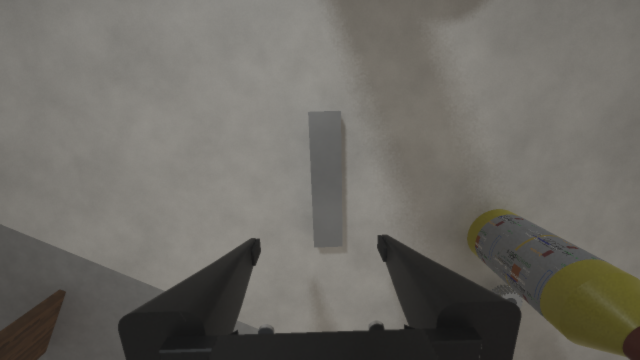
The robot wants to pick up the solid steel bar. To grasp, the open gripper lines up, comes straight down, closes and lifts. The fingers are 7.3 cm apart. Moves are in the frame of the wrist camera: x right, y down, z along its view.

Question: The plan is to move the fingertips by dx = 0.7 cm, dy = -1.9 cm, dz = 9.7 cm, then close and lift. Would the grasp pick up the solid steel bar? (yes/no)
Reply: yes

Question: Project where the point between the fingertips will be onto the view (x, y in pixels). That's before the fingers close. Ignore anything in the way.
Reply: [326, 200]

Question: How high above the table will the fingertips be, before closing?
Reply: 0.7 cm
